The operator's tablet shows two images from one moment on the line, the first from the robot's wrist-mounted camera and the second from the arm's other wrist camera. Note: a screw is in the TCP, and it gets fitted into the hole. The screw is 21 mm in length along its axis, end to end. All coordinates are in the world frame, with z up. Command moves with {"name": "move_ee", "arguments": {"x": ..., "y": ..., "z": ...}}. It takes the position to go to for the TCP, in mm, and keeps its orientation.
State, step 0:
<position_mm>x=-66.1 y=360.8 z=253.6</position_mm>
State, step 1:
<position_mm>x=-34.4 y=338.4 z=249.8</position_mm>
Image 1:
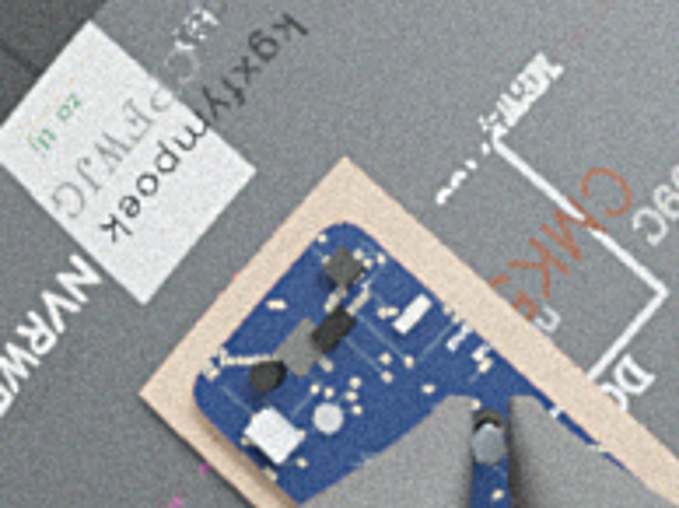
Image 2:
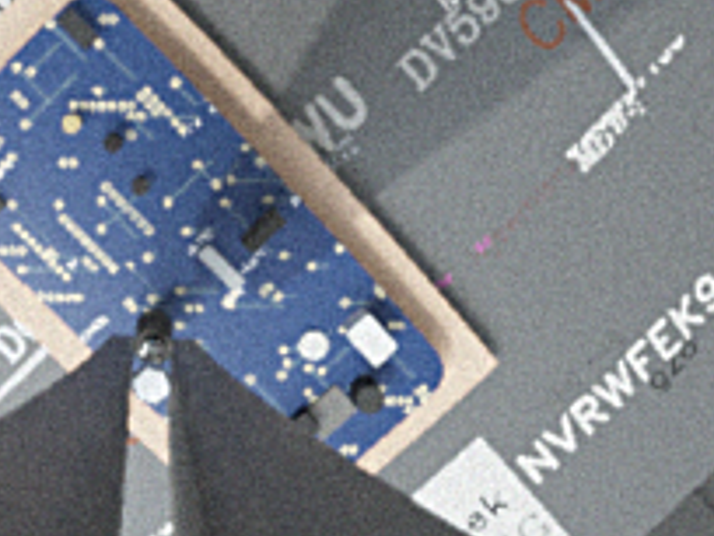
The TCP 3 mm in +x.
{"name": "move_ee", "arguments": {"x": -31.4, "y": 338.4, "z": 249.8}}

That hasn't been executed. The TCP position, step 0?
x=-66.1 y=360.8 z=253.6
